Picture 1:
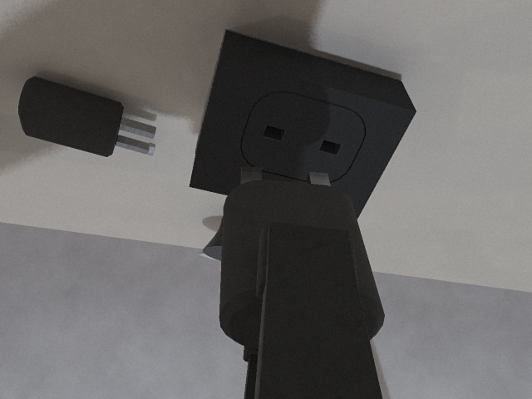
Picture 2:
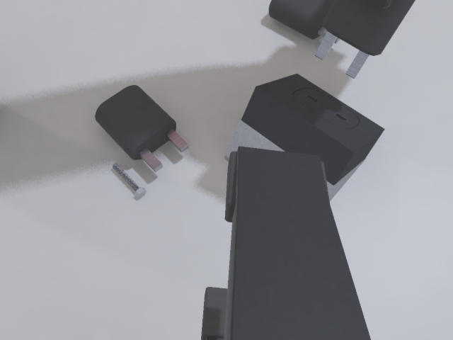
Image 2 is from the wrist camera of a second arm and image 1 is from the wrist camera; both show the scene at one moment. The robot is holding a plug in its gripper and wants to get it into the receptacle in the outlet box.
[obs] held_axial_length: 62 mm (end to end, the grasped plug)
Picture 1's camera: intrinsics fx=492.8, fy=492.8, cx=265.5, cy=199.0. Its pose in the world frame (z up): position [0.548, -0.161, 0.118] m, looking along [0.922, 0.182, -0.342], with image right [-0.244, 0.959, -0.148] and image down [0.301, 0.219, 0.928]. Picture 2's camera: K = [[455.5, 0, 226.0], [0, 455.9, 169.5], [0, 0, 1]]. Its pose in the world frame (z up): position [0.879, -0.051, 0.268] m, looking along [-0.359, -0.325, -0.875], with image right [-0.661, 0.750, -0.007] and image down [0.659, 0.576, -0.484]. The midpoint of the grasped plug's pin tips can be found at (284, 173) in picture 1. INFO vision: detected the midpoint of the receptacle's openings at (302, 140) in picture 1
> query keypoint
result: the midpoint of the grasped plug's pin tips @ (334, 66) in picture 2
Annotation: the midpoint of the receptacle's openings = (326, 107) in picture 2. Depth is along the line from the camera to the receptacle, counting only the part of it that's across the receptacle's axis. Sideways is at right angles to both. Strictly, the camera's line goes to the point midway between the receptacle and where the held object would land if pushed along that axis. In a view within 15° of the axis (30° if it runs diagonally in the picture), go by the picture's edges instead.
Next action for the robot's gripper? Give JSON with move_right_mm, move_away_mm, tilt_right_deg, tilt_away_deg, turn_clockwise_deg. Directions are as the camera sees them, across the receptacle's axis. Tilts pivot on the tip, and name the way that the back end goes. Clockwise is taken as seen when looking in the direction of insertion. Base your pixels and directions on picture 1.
{"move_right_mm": 7.4, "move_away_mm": 3.6, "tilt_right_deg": -2, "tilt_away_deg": 0, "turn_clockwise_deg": 9}
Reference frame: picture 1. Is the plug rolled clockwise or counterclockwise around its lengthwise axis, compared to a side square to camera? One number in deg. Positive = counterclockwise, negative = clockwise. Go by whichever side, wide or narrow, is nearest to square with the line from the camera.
-15
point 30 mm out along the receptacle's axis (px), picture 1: (308, 190)
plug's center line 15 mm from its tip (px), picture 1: (287, 202)
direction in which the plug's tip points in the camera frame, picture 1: [-0.04, -0.62, 0.79]
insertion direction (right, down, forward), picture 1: [0.00, -0.63, 0.78]
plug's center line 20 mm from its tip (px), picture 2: (352, 36)
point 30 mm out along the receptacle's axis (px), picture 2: (349, 65)
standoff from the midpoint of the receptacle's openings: 24.6 mm
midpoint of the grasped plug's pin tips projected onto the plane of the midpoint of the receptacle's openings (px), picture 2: (316, 100)
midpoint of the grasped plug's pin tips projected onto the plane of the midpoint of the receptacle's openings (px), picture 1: (281, 134)
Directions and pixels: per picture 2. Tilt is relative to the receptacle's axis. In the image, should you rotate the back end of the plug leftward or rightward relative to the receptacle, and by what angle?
Leftward, 2°
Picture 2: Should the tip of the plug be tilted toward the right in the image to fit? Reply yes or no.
yes
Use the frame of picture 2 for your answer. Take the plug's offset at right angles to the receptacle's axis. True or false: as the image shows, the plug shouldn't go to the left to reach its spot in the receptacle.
True
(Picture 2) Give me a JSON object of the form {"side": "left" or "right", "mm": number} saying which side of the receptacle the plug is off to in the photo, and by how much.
{"side": "left", "mm": 7.8}
